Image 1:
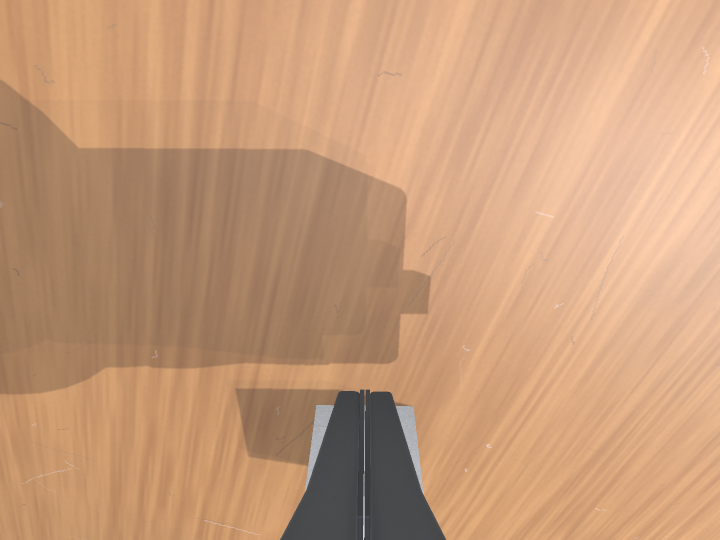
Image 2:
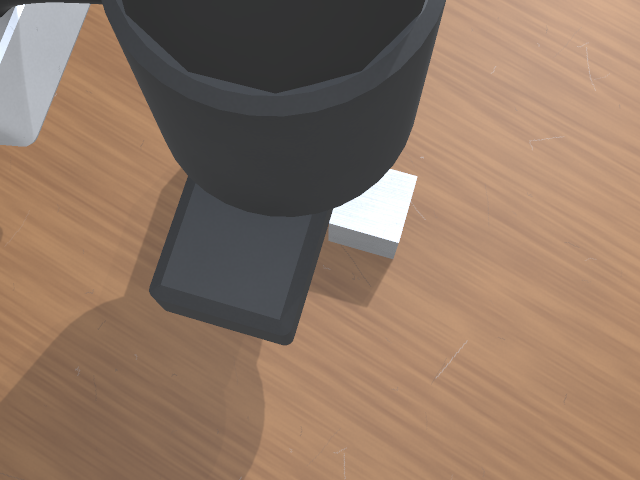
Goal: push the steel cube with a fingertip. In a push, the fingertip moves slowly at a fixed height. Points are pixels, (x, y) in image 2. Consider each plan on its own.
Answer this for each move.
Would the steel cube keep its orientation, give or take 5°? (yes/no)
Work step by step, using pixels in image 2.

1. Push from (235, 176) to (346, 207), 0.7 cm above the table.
Center of mass: (371, 209)
The line of the push goes through the center of mass.
That leaves almost no lever to turn it.
Answer: yes

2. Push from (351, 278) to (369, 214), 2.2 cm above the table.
Center of mass: (371, 209)
The line of the push goes through the center of mass.
That leaves almost no lever to turn it.
Answer: yes

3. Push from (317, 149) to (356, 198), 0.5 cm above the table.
Center of mass: (371, 209)
The line of the push goes through the center of mass.
The fingertip meets that side 36° from head-on, so it slides along it, and the force ends up left of the center of mass.
That turns it clockwise.
Answer: no

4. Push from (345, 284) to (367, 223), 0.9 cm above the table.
Center of mass: (371, 209)
The line of the push goes through the center of mass.
That leaves almost no lever to turn it.
Answer: yes

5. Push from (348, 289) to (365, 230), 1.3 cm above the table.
Center of mass: (371, 209)
The line of the push goes through the center of mass.
That leaves almost no lever to turn it.
Answer: yes
